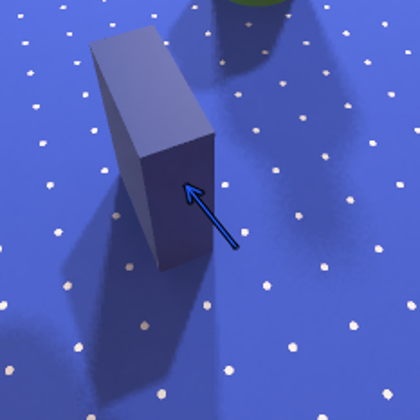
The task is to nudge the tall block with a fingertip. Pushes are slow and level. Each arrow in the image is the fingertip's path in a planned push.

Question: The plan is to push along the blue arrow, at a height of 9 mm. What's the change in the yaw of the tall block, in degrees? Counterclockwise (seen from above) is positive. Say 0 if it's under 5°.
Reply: 0
